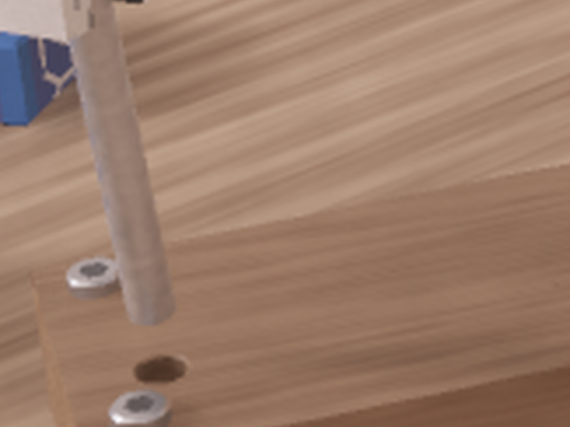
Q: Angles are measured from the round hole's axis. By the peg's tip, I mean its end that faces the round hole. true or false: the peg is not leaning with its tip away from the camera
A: false
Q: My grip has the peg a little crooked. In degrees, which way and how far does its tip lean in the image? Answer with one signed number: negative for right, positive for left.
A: -4°
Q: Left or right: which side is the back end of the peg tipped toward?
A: Left
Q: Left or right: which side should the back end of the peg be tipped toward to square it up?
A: Right
